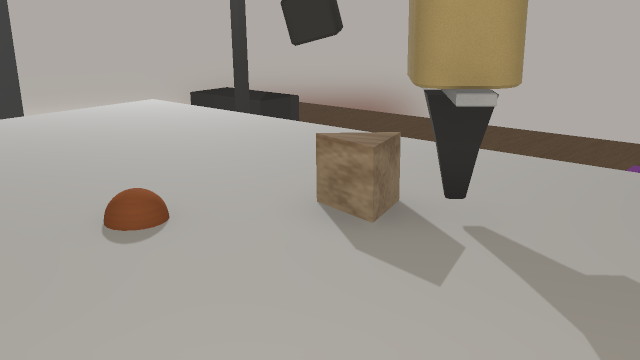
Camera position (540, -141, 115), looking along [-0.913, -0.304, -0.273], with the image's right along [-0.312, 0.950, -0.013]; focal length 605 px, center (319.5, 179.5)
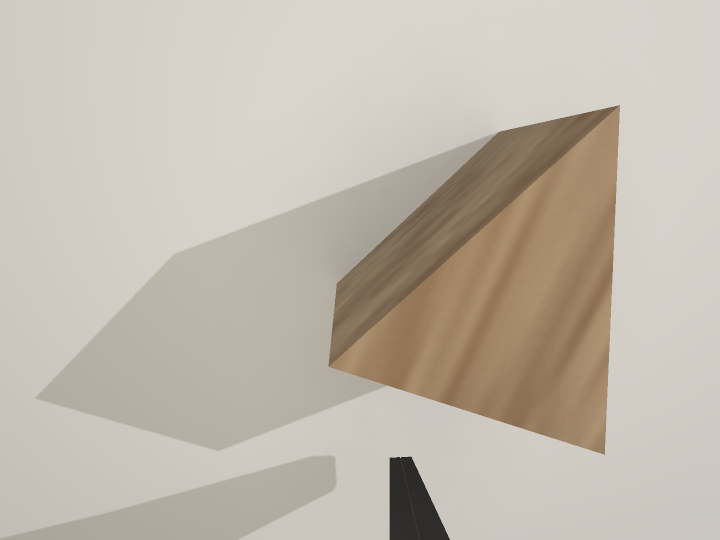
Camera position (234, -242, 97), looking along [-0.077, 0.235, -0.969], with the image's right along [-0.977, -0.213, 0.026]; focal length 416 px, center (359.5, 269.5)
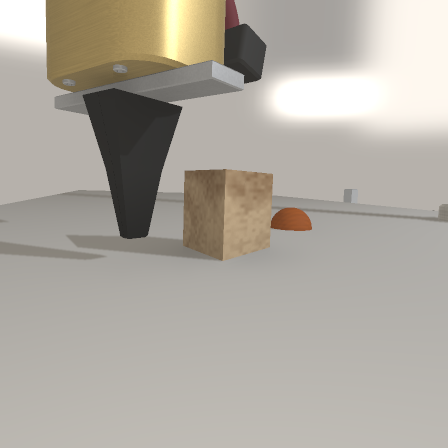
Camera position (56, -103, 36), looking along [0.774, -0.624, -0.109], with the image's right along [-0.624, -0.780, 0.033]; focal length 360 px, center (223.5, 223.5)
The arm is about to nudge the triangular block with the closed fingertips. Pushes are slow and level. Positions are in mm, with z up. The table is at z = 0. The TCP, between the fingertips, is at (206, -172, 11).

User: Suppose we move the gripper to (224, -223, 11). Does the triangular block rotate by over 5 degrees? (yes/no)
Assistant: yes

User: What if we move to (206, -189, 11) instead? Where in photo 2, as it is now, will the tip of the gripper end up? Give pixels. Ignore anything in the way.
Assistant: (416, 416)

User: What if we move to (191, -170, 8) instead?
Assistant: (455, 482)
